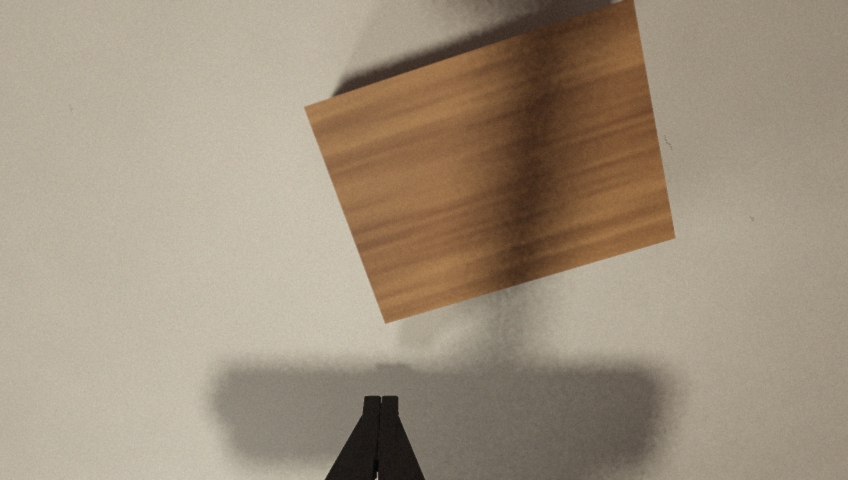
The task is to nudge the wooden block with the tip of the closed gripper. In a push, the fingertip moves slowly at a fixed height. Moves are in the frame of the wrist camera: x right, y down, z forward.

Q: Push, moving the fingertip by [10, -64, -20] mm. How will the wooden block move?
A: It slides, and turns clockwise by about 30° (seen from above).
